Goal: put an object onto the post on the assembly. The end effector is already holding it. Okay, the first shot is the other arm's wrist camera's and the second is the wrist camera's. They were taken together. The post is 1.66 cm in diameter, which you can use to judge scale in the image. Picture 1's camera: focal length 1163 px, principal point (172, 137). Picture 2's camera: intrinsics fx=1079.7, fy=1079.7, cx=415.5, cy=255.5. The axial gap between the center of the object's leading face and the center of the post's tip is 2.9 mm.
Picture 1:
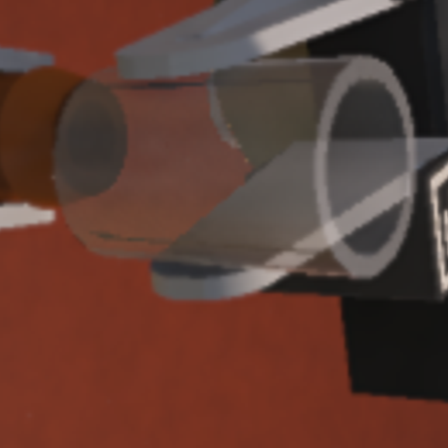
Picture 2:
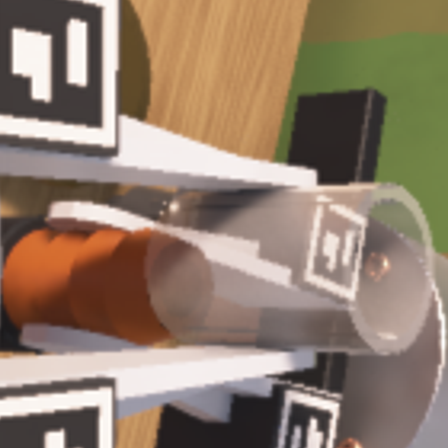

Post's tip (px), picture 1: (91, 137)
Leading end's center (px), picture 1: (115, 161)
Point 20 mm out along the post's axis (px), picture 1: (243, 137)
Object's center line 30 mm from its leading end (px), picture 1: (361, 166)
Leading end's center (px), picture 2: (199, 268)
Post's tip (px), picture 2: (182, 287)
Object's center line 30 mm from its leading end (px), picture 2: (386, 268)
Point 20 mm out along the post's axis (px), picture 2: (299, 289)
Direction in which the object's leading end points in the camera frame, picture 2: [-0.86, 0.00, 0.51]
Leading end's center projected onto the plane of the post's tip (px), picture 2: (183, 267)
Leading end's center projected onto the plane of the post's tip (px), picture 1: (94, 161)
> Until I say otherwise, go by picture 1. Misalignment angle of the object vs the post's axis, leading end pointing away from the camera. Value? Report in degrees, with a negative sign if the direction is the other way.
0.0
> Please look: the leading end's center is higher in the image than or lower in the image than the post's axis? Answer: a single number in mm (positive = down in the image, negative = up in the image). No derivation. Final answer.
3
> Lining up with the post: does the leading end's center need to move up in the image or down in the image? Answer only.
Up
